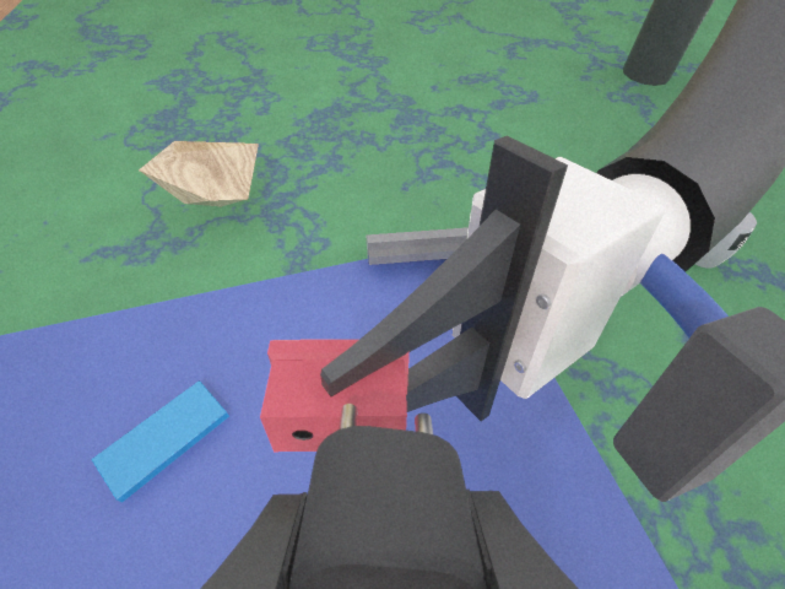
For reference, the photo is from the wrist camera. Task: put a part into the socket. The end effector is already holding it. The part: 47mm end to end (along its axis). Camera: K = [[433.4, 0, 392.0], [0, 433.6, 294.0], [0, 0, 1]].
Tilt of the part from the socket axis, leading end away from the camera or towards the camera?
Away
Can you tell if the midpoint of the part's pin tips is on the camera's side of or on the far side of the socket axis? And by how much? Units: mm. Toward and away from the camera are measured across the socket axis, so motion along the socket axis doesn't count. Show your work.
Leading end at (386, 413), socket at (336, 434)
Gap along the axis ≈ 1.3 mm
Pushed straight in, it lands at (386, 409)
Its miss has a component of 26.3 px towards the camera
Scale that way ≈ 1.87 px/mm
Offset = 26.3 / 1.87 = 14.1 mm
Answer: 14.1 mm to the camera's side
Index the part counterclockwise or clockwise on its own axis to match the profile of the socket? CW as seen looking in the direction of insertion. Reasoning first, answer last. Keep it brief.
Across its leading end, its midline runs from (341, 408) to (430, 419)
Matched to the socket, that would run from (341, 414) to (431, 413)
So it's rolled about 9° clockwise
Answer: Counterclockwise
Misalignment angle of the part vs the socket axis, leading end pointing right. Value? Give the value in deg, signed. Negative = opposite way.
2
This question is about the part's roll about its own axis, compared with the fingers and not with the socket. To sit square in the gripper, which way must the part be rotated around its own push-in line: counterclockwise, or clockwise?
It must be rotated counterclockwise, by 9 degrees.
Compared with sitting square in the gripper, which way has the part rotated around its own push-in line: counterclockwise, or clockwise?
It has rotated clockwise, by 9 degrees.
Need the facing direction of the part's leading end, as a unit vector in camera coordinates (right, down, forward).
[-0.02, -0.41, 0.91]
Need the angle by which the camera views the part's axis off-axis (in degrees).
39
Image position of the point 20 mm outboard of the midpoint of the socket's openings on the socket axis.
(330, 510)
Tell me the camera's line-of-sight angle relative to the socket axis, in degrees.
63
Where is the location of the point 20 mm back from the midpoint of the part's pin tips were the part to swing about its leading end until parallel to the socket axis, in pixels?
(387, 493)
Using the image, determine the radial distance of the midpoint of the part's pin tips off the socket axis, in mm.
19.2
